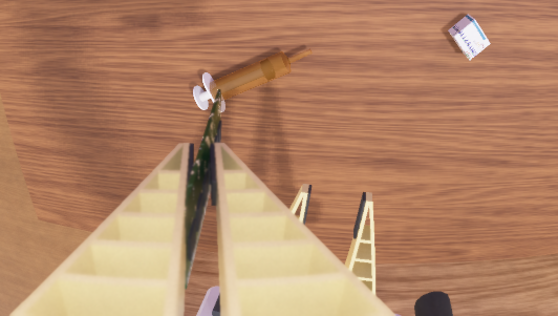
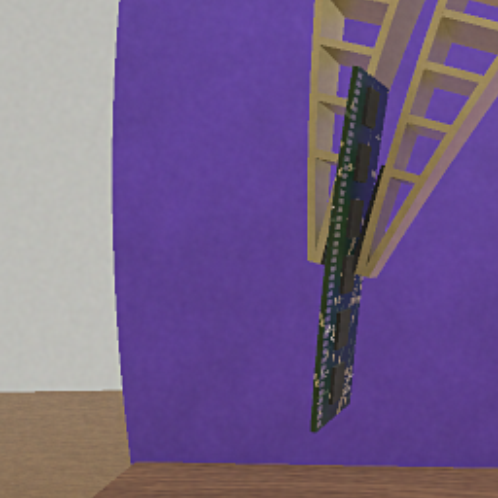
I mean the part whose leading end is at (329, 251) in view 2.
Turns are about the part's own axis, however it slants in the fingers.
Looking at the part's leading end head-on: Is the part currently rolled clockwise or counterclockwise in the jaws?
Counterclockwise

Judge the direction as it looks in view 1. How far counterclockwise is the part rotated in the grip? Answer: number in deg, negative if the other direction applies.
-9
